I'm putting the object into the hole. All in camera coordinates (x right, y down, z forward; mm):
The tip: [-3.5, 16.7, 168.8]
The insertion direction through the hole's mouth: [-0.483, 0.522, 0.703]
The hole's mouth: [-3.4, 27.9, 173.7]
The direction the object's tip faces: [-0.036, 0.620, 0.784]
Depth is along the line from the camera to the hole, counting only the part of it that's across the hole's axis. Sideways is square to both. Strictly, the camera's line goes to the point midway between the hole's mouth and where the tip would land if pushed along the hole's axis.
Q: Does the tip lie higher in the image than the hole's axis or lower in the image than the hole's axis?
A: Higher

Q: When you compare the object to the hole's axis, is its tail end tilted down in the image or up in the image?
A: Up

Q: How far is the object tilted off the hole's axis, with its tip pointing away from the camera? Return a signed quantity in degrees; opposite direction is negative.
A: 17
